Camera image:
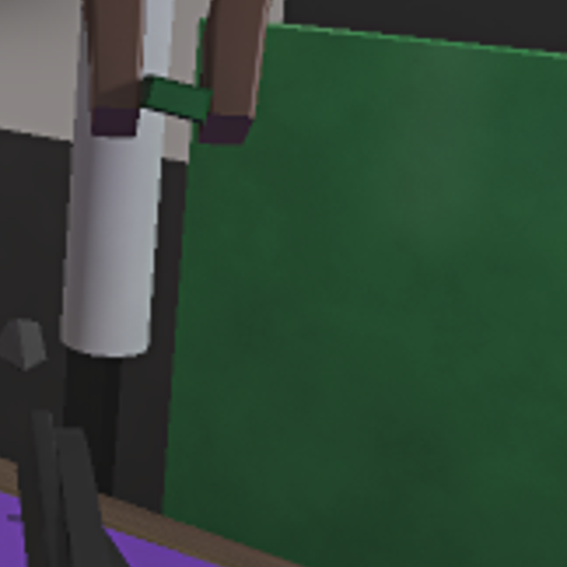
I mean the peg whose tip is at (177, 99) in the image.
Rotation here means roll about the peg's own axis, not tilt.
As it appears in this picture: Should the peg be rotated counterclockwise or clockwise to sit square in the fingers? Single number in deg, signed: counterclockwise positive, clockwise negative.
11.6
